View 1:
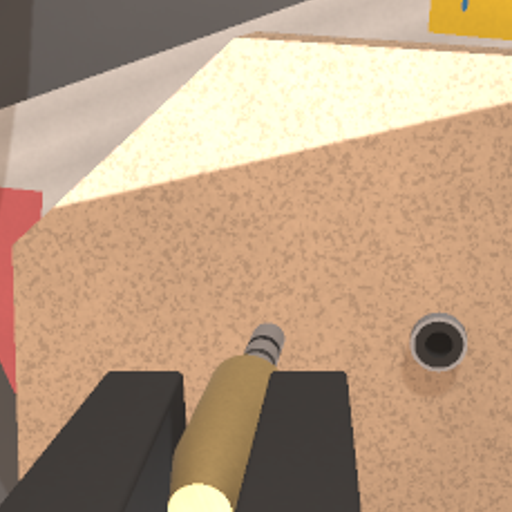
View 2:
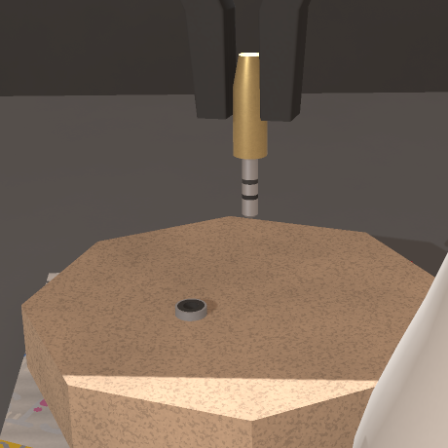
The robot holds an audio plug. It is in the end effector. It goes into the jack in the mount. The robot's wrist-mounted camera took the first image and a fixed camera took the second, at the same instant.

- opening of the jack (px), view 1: (438, 344)
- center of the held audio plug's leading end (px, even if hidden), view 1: (269, 336)
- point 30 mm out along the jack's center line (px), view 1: (442, 436)
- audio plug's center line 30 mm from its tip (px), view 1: (214, 474)
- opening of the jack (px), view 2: (190, 305)
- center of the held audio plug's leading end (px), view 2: (250, 215)
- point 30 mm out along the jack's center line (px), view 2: (186, 190)
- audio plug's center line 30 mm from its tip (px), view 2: (250, 81)
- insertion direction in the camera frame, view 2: [0.03, 0.94, 0.33]
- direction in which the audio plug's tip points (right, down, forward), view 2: [0.01, 0.96, 0.29]
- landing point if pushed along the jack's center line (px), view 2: (251, 336)
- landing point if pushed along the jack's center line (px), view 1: (300, 264)

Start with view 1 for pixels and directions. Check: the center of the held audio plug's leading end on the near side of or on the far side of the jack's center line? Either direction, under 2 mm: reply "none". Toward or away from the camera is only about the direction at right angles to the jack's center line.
near side

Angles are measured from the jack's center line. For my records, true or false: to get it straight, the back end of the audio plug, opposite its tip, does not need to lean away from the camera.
True

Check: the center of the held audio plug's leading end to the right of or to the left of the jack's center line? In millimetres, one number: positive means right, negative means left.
-20.1

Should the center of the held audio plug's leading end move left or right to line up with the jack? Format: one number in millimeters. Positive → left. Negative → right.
-20.1
